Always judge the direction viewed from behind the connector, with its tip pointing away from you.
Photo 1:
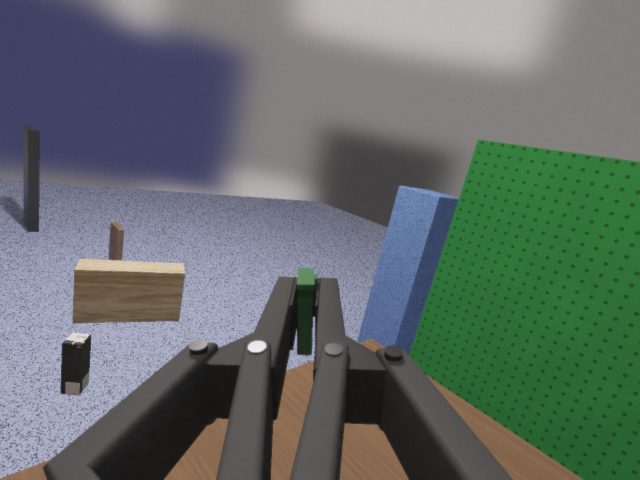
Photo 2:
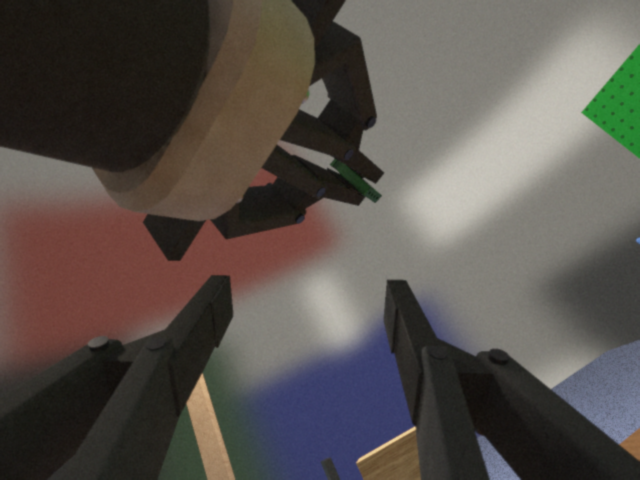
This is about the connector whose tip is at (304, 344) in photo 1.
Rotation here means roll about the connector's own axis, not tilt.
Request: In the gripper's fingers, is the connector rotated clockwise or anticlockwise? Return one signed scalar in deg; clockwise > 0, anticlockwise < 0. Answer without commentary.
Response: -4
